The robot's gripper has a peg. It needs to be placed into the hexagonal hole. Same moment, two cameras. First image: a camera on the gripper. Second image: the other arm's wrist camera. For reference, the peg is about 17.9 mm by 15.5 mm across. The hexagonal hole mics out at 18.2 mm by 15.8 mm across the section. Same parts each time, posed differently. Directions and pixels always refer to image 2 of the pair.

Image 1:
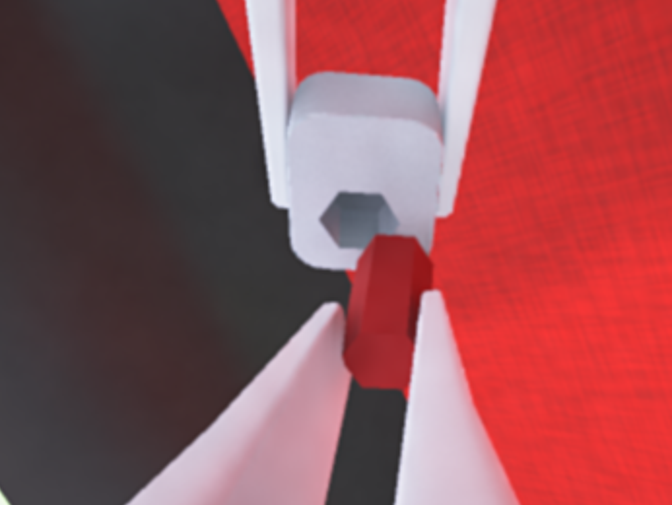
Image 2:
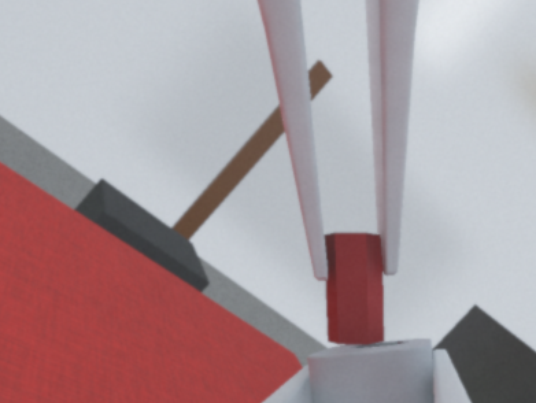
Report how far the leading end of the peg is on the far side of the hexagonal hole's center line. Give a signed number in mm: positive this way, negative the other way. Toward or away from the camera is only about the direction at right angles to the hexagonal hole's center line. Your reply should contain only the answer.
+11.6
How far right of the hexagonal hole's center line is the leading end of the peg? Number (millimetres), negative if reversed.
-7.1
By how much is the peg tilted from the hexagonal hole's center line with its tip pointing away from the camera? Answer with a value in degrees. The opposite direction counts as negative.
+4
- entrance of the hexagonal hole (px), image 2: (379, 344)
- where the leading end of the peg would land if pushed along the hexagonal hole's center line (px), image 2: (356, 344)

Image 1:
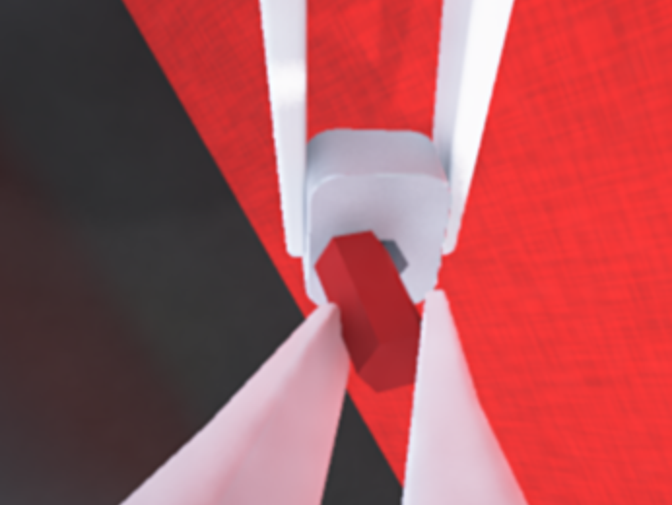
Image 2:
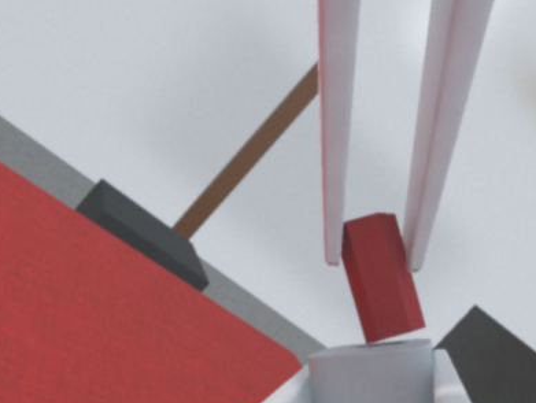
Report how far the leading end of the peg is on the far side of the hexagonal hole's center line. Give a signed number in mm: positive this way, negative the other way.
-4.8
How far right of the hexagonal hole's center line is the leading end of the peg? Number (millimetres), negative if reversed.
+5.0
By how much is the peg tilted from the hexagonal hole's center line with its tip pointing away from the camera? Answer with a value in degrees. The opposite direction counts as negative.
-1
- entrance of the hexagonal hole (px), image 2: (379, 344)
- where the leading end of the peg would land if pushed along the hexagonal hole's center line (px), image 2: (397, 344)

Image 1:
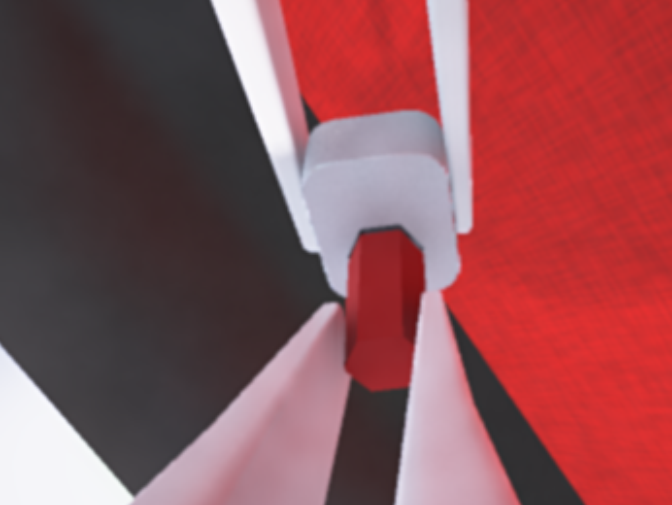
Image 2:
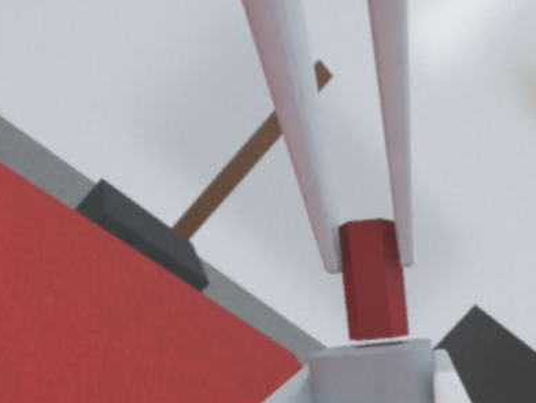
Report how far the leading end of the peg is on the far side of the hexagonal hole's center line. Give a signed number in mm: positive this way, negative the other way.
0.0
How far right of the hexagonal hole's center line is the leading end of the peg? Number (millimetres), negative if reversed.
0.0
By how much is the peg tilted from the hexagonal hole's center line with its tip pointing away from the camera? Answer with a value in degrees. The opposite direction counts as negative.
0
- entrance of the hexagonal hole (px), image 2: (379, 344)
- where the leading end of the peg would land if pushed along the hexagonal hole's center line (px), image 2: (379, 344)

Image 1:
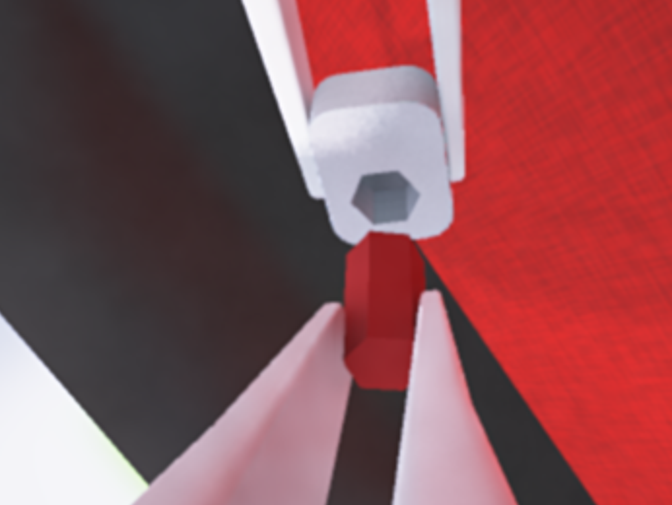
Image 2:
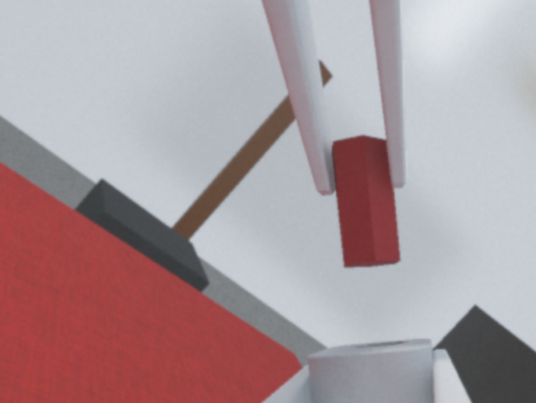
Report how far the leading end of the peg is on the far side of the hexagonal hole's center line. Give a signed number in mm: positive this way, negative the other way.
0.0
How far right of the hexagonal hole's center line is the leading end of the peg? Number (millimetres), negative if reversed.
0.0
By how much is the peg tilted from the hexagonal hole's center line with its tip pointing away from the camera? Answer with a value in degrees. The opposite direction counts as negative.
0
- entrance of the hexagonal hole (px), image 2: (379, 344)
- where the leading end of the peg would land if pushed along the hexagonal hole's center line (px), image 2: (379, 344)
